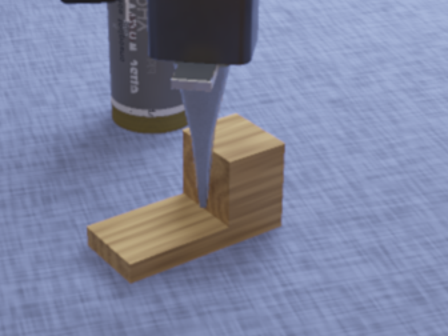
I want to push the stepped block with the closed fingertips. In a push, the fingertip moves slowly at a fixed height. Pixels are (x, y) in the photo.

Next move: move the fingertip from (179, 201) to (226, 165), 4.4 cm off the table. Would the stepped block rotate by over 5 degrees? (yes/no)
yes
